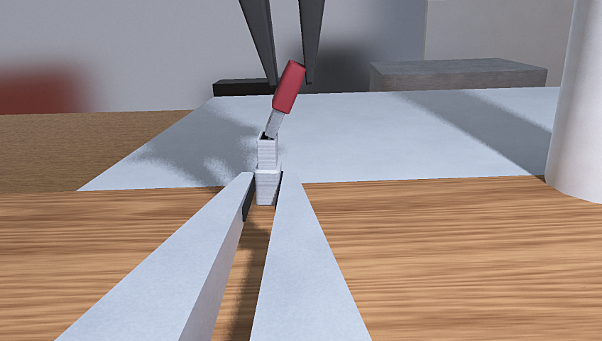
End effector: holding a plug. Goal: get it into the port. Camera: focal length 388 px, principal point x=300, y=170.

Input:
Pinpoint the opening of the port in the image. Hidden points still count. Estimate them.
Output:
x=267, y=135
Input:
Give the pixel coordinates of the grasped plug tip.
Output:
x=269, y=133
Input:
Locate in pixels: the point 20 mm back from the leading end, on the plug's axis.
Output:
x=287, y=89
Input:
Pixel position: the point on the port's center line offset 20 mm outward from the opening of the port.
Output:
x=266, y=89
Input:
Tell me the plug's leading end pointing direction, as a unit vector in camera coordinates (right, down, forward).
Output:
[-0.39, 0.86, 0.33]
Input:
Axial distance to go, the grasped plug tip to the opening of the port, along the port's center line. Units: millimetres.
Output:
1.8 mm
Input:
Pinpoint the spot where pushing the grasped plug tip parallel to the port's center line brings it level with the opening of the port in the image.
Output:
x=269, y=137
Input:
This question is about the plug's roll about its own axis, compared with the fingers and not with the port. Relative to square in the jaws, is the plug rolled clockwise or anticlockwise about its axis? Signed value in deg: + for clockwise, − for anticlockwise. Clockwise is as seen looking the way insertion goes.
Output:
-5
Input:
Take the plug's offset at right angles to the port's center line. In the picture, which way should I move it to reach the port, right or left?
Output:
left
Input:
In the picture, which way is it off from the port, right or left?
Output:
right
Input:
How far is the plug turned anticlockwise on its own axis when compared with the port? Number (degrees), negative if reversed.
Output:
5
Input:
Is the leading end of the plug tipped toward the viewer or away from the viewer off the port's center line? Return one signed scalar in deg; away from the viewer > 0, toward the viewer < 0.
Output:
2
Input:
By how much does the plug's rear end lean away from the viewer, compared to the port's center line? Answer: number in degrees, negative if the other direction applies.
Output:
-2
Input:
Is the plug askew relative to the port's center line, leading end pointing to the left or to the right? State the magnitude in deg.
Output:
23° left
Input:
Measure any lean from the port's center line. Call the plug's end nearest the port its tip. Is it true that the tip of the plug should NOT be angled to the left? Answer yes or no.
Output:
yes
